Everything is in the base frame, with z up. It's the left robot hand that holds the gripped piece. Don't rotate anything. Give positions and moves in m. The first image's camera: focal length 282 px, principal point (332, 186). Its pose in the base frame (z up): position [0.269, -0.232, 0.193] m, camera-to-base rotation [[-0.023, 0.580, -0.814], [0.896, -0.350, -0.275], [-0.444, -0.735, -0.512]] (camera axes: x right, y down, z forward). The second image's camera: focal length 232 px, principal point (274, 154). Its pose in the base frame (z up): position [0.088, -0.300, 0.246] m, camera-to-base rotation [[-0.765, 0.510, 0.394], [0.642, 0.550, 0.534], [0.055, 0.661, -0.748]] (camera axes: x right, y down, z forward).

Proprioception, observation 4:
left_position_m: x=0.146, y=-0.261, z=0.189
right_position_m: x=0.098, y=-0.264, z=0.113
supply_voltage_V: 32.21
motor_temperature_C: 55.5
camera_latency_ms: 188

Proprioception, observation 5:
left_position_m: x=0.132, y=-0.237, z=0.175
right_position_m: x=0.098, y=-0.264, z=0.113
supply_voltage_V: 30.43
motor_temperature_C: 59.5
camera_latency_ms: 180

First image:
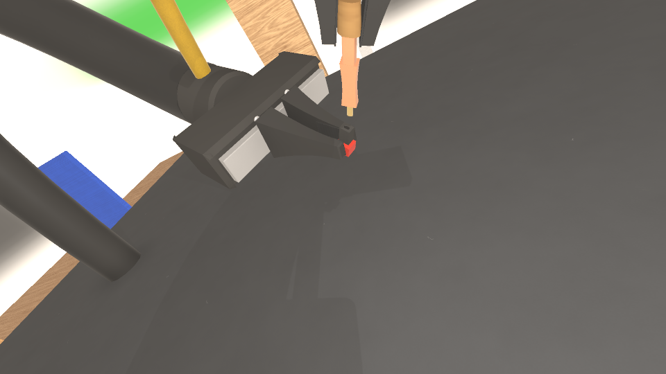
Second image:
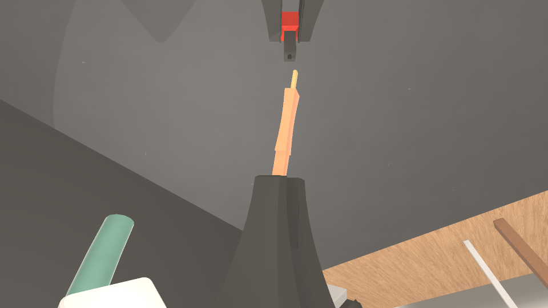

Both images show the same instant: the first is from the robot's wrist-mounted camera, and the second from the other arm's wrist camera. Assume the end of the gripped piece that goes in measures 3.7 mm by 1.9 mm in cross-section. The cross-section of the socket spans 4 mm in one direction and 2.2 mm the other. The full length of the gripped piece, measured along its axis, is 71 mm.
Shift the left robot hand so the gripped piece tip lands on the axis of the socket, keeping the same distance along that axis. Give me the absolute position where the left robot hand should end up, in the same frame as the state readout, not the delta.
x=0.134, y=-0.239, z=0.175
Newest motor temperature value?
59.5 C
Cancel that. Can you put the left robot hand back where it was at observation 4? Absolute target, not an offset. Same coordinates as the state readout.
x=0.146, y=-0.261, z=0.189
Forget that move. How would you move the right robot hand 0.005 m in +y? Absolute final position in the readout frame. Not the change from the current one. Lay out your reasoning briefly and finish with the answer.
Now at x=0.098, y=-0.264, z=0.113
Move by x=0.000, y=0.005, z=0.000
x: 0.098 + 0.000 = 0.098
y: -0.264 + 0.005 = -0.259
z: 0.113 + 0.000 = 0.113
=> x=0.098, y=-0.259, z=0.113
